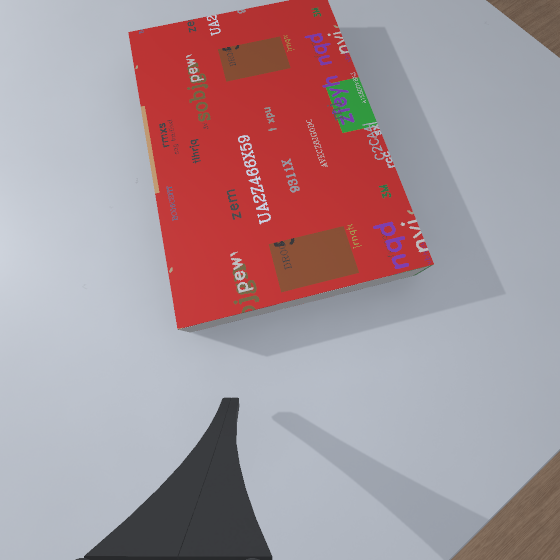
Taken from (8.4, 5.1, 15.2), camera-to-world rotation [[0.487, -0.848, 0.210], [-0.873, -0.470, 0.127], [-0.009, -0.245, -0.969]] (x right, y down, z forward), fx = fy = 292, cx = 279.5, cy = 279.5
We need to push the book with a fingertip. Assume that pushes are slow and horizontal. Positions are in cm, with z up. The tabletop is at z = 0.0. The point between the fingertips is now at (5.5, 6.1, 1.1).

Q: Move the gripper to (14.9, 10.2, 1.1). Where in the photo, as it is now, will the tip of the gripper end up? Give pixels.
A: (257, 195)

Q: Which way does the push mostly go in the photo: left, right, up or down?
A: up

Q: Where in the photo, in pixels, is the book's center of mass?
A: (264, 147)

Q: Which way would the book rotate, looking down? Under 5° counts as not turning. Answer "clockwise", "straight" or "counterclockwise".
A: straight

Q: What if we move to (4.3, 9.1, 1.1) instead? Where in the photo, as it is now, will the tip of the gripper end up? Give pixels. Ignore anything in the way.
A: (161, 390)
